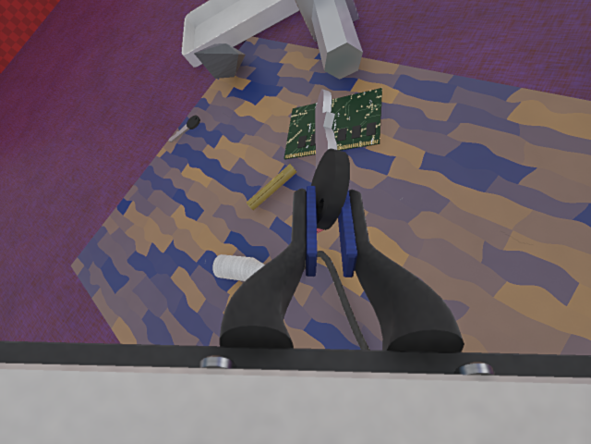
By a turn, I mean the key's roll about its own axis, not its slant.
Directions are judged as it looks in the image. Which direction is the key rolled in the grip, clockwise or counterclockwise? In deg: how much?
Clockwise, 17.6°
